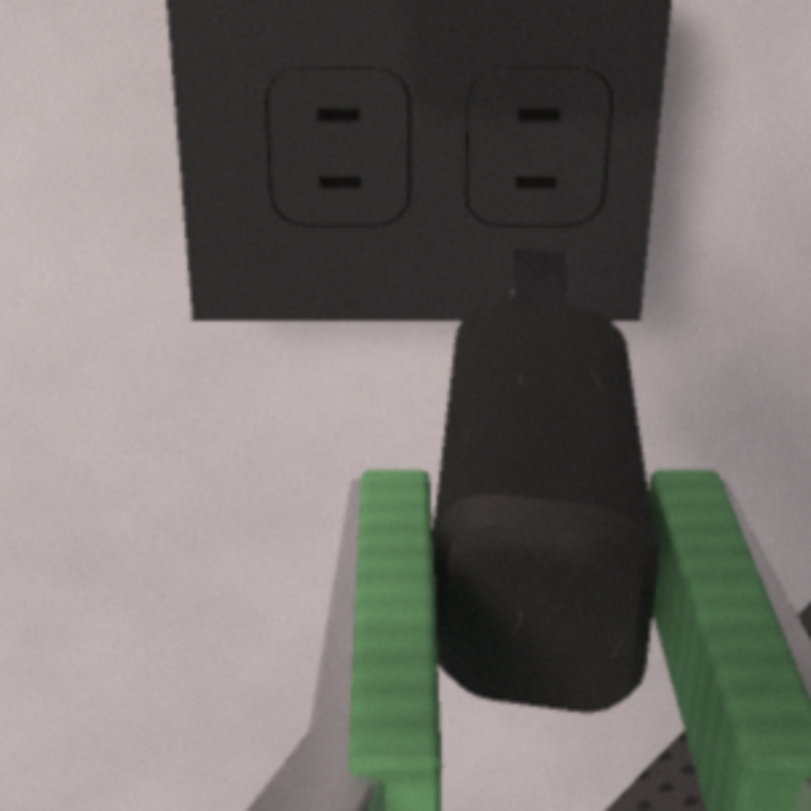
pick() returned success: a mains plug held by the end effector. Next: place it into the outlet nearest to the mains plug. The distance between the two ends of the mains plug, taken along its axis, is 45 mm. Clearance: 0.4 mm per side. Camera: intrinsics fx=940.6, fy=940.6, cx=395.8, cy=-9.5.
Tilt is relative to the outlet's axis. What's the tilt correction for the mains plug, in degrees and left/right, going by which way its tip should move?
7° left
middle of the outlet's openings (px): [537, 149]
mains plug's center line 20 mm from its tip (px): [538, 408]
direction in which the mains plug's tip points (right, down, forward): [0.13, -0.31, 0.94]
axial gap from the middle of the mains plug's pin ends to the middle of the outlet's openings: 38.8 mm
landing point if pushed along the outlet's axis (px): [504, 152]
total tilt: 8 degrees
